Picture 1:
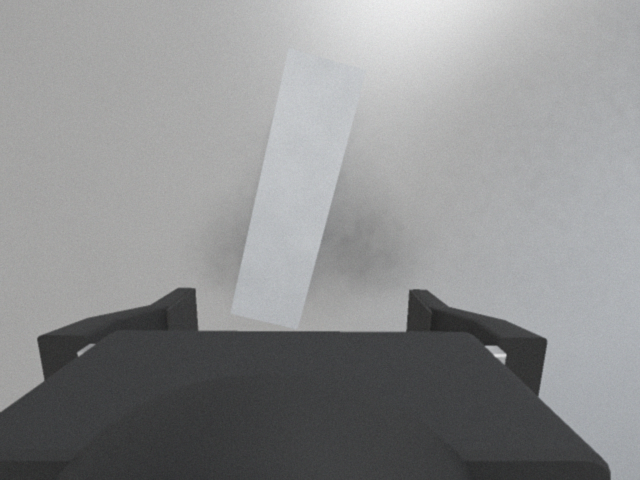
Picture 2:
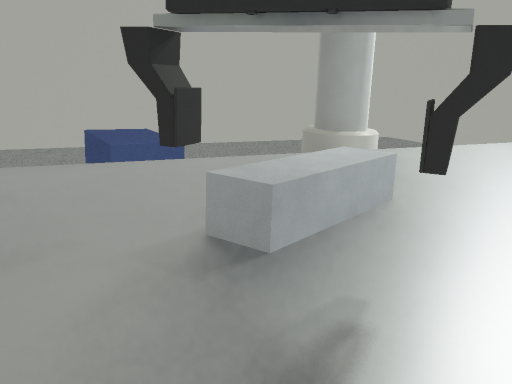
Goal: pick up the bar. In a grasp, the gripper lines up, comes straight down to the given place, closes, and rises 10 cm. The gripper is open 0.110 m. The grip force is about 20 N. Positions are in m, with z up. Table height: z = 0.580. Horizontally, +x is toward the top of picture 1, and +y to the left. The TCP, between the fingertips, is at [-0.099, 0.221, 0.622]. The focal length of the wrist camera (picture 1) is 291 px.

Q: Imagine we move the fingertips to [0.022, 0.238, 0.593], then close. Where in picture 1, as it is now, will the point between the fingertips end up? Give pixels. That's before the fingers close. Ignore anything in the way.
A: [270, 80]

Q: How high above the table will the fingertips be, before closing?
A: 0.013 m

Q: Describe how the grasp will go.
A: It's held firmly, and lifts cleanly.

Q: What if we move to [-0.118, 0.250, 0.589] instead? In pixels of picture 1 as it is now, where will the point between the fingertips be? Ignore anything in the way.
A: [259, 315]

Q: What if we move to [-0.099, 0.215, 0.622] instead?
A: [312, 309]

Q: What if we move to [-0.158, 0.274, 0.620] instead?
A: [209, 406]

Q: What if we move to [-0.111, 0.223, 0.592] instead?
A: [301, 307]
